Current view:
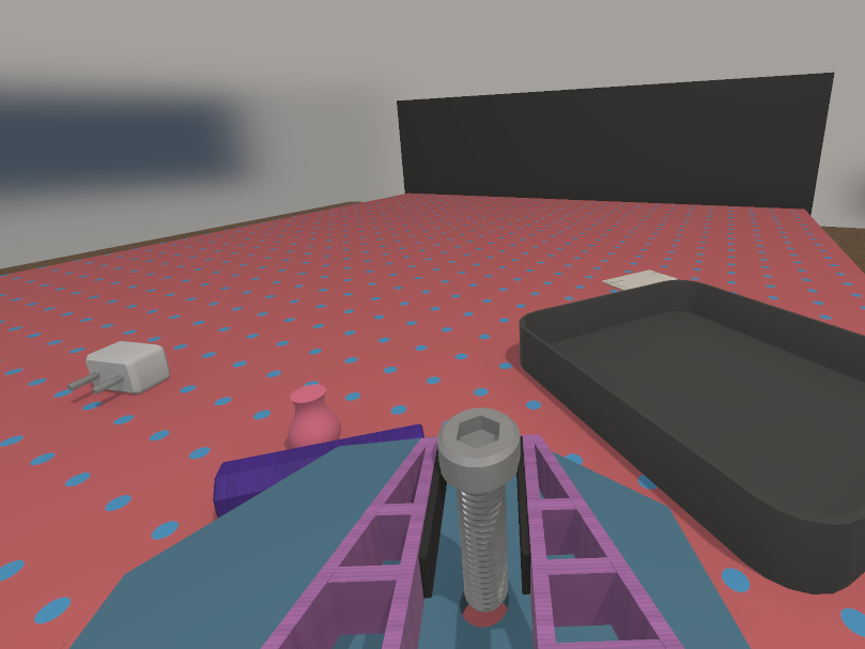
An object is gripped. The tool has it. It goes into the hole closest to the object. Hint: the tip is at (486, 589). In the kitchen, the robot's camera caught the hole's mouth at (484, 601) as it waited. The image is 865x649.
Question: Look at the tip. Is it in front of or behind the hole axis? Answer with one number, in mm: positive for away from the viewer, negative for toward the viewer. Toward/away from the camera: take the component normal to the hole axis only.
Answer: 1.7
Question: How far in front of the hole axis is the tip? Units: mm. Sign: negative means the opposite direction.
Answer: -1.7
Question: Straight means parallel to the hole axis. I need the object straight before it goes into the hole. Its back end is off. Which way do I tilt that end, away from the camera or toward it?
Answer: Away from the camera.
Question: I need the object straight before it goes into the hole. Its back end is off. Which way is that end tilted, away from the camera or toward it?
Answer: Toward the camera.
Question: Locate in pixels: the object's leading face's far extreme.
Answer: (485, 568)
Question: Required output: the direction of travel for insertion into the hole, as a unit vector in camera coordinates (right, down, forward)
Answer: [0.02, 0.96, 0.28]
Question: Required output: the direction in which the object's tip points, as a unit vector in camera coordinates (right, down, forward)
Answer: [0.01, 0.94, 0.35]
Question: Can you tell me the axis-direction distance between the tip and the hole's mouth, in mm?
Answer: 1.9 mm
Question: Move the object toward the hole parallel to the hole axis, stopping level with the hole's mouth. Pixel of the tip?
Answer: (486, 594)
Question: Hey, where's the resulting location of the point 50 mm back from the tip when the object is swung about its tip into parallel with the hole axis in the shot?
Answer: (477, 428)
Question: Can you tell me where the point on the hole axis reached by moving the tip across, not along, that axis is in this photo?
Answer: (484, 596)
